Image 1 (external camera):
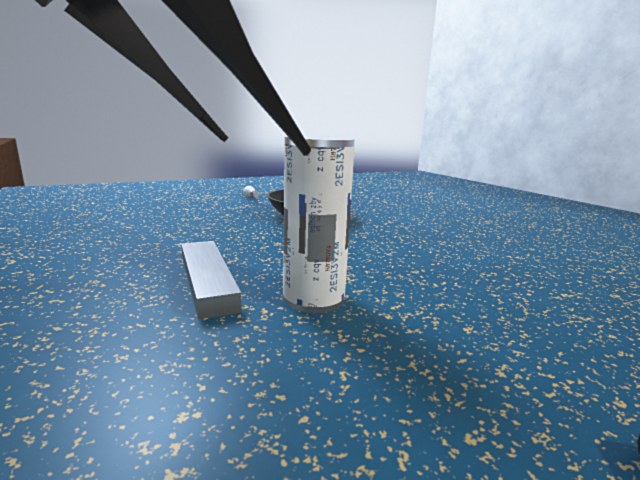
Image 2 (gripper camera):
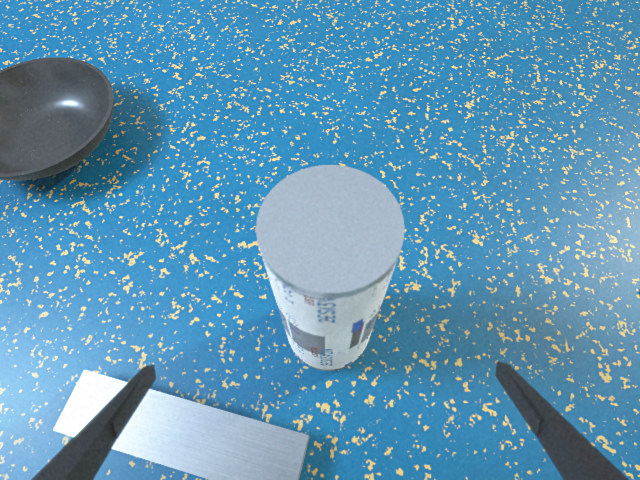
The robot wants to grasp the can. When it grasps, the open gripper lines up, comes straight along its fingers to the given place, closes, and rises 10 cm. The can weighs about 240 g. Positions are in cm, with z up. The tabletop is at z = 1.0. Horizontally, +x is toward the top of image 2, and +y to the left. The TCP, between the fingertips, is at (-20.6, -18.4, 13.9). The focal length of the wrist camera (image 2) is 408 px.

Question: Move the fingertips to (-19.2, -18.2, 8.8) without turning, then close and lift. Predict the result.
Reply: The fingers miss it, and close on air.
